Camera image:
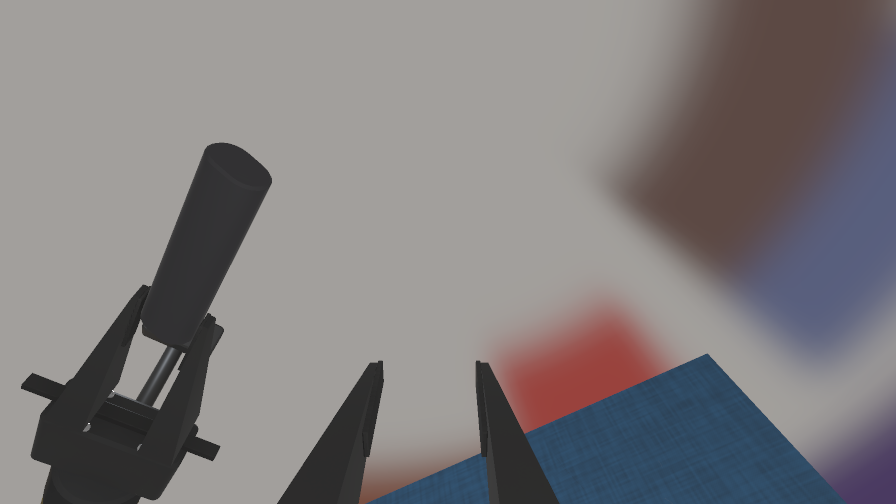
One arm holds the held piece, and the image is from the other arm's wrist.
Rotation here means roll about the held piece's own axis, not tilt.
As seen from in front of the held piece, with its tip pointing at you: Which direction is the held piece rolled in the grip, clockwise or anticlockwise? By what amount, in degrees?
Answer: clockwise, 20.9°
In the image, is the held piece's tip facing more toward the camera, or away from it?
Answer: toward
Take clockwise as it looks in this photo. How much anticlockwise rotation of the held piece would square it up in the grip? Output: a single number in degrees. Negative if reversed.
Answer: +20.9
